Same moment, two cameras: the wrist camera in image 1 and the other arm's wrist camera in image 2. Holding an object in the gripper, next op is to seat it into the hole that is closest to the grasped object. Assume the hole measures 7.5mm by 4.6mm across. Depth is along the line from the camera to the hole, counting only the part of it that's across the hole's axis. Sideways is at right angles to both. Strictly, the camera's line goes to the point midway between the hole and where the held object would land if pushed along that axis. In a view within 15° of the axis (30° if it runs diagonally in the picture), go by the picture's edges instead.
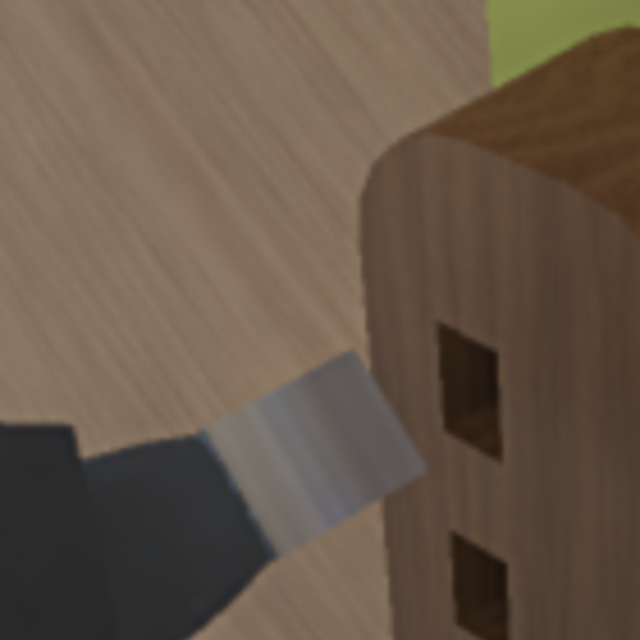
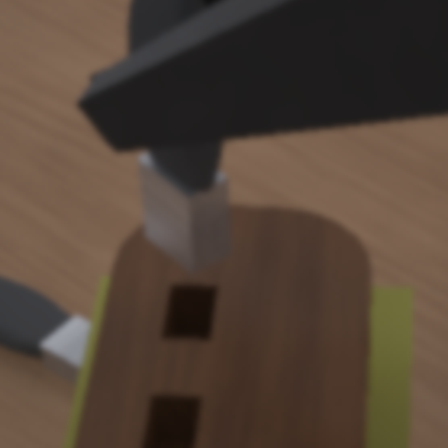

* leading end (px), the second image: (188, 246)
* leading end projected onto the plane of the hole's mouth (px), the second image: (192, 297)
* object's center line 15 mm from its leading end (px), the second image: (178, 115)
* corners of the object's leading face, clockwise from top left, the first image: (319, 369), (355, 345), (429, 469), (390, 489)
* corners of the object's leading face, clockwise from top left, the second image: (145, 236), (183, 216), (232, 256), (194, 277)
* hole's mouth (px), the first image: (469, 392)
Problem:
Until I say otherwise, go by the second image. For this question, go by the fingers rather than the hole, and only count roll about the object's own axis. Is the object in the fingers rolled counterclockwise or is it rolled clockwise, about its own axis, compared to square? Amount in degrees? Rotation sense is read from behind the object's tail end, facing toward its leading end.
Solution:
32 degrees clockwise
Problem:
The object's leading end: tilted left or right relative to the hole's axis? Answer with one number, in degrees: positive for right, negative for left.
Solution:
0
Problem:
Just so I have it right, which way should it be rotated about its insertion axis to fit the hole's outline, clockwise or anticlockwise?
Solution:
Clockwise
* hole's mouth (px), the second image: (190, 311)
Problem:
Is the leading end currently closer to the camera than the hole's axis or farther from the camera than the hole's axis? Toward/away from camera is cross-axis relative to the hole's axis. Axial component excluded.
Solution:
farther
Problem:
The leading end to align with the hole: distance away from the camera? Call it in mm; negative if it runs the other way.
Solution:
-2.0
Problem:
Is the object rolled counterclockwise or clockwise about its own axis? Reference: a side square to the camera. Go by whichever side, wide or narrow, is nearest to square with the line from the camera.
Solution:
counterclockwise
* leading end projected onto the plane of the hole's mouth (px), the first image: (467, 362)
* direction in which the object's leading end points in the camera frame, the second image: [-0.08, 0.73, 0.68]
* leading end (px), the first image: (373, 418)
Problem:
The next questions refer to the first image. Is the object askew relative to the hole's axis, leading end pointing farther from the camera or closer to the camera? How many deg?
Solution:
0 degrees
